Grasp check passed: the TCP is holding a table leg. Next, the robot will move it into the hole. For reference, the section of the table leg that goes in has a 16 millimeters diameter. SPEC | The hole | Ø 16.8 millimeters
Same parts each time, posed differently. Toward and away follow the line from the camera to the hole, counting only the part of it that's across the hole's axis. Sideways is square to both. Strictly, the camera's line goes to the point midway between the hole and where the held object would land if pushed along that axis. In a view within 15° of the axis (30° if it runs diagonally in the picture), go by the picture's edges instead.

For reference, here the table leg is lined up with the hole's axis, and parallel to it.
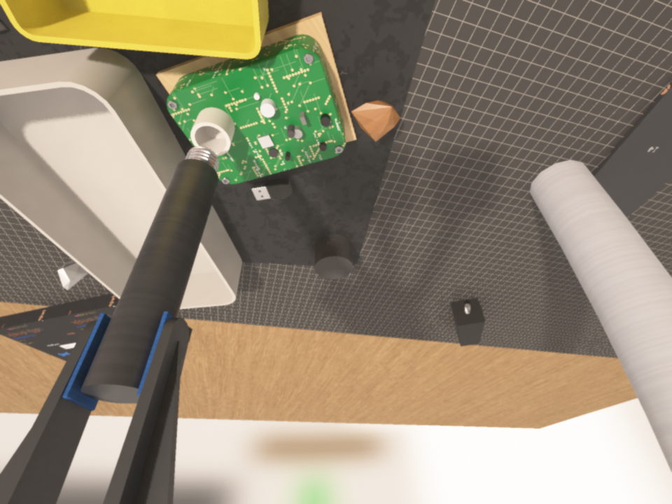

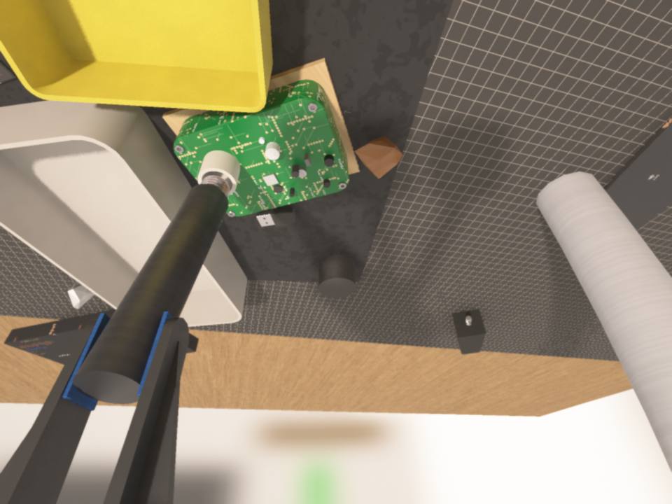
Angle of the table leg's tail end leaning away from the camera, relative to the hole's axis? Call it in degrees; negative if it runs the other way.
-11.1
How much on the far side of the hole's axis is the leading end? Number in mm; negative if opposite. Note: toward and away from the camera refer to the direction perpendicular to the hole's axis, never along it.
0.0
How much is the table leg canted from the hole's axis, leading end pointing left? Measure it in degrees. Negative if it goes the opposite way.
-6.4
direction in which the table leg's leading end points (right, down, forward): [-0.01, -0.64, 0.77]

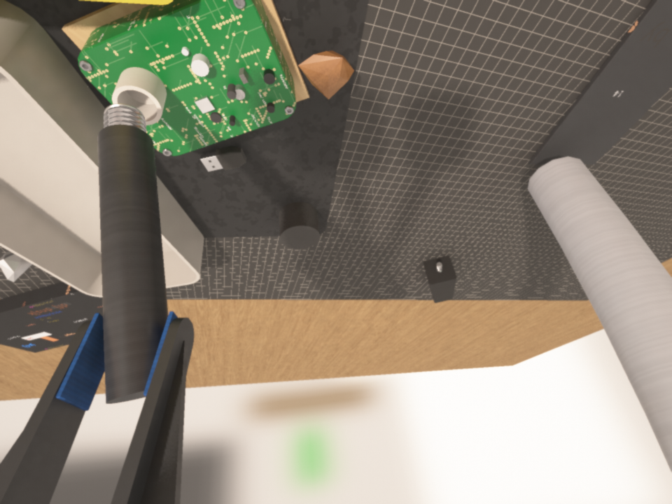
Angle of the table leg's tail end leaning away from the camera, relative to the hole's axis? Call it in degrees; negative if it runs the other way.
2.9
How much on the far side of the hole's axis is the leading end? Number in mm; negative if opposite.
-4.2
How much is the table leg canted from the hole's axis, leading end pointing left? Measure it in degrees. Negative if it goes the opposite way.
13.4
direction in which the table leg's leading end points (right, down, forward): [-0.27, -0.89, 0.36]

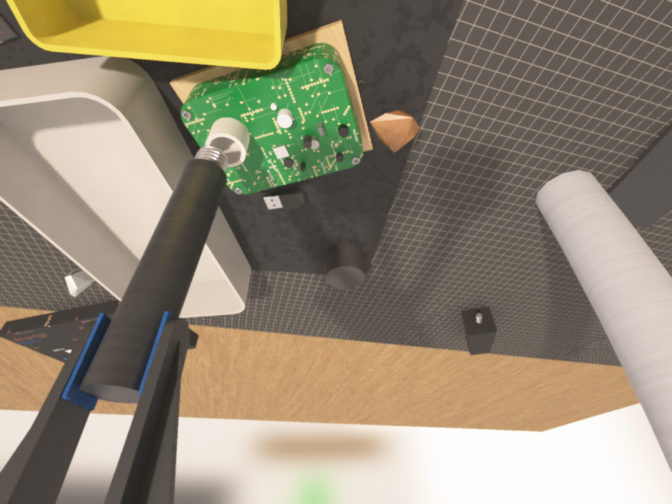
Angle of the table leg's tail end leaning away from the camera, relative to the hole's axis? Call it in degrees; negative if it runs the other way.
1.0
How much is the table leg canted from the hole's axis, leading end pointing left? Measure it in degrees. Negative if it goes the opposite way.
-1.8
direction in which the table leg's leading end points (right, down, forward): [0.02, -0.78, 0.63]

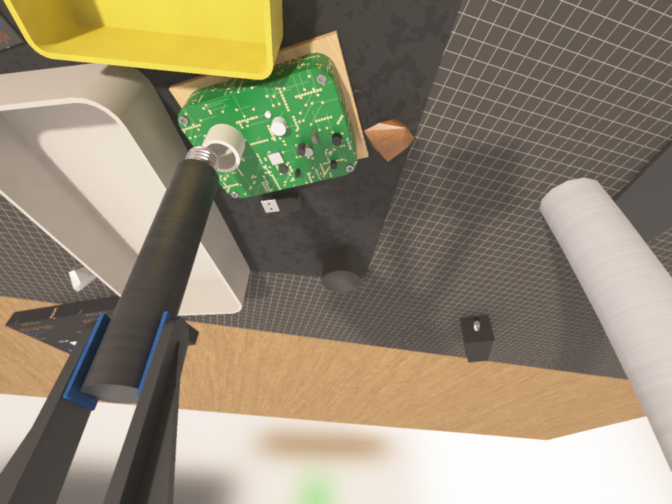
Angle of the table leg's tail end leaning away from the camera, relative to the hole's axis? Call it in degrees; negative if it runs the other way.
-1.7
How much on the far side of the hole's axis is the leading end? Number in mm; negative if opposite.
-1.2
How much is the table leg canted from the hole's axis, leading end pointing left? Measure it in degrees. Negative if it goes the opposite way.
2.4
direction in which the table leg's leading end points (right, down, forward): [-0.03, -0.77, 0.63]

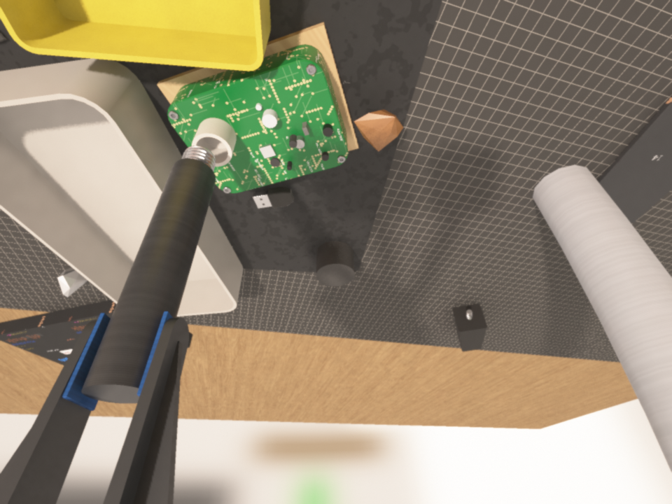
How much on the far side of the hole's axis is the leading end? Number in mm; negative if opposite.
-1.1
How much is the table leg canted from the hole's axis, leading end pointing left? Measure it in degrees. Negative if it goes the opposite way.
0.9
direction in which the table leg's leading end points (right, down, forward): [-0.05, -0.78, 0.63]

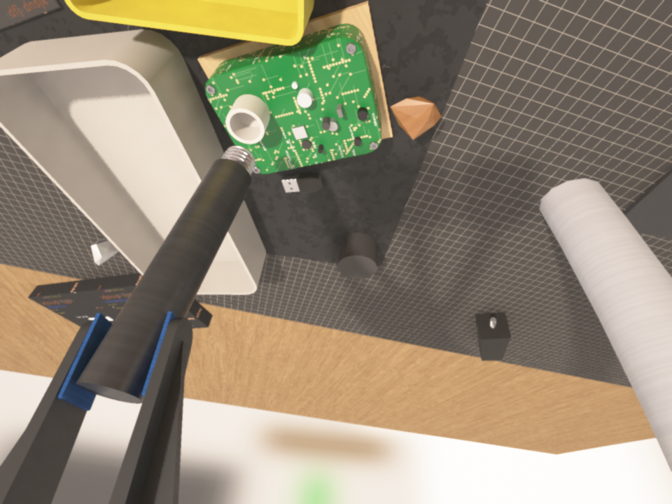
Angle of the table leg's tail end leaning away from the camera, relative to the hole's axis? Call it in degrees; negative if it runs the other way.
2.7
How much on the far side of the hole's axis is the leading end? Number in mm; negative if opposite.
2.6
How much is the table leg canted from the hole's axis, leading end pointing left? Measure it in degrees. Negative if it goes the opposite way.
-3.6
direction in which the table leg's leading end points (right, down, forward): [0.16, -0.77, 0.62]
